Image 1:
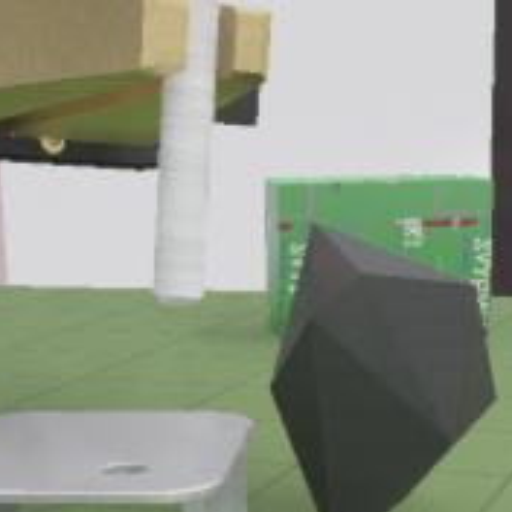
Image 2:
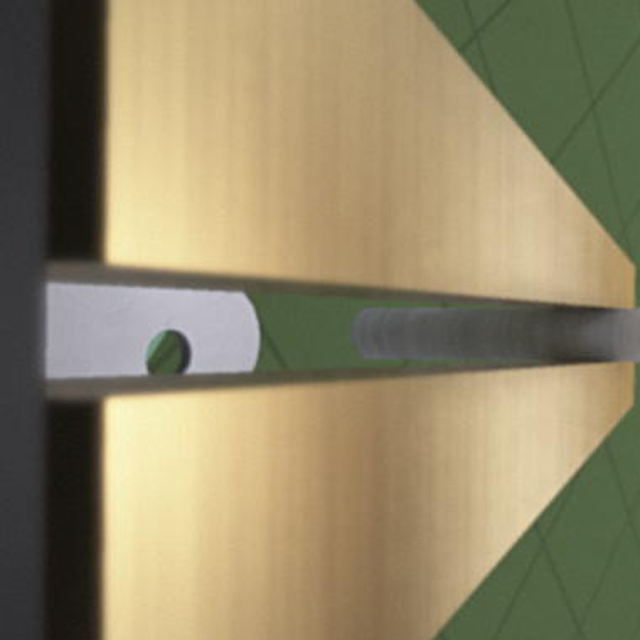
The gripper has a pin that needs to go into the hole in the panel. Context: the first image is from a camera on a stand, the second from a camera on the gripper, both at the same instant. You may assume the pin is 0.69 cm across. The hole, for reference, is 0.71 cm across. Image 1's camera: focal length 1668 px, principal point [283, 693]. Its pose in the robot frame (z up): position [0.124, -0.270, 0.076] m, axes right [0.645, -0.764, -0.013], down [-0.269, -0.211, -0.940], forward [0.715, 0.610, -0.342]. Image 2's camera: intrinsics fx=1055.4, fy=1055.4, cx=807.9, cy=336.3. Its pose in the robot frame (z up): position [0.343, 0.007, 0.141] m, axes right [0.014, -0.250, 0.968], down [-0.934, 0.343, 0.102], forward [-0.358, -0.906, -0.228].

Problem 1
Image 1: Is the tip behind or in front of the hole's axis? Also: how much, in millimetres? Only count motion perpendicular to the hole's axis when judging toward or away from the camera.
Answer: In front, 4 mm
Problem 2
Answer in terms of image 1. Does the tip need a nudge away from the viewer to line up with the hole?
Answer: Yes
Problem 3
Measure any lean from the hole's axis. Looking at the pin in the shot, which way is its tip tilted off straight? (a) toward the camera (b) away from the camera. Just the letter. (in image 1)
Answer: a
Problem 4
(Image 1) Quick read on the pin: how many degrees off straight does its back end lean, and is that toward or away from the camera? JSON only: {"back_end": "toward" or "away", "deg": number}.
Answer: {"back_end": "away", "deg": 2}
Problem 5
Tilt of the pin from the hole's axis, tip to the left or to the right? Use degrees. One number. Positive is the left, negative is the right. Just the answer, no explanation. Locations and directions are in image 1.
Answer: 5
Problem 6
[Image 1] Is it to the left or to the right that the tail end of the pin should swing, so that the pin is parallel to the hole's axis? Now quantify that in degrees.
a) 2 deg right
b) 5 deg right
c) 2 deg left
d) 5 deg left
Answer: d
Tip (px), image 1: [177, 303]
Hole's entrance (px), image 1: [124, 468]
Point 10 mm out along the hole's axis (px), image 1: [121, 399]
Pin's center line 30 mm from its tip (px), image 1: [189, 69]
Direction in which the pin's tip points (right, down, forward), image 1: [-0.07, 0.95, 0.30]
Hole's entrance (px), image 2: [169, 357]
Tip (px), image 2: [360, 333]
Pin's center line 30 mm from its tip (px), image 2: [562, 334]
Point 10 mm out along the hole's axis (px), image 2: [231, 365]
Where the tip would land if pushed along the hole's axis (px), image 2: [215, 316]
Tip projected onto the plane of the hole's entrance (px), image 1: [183, 473]
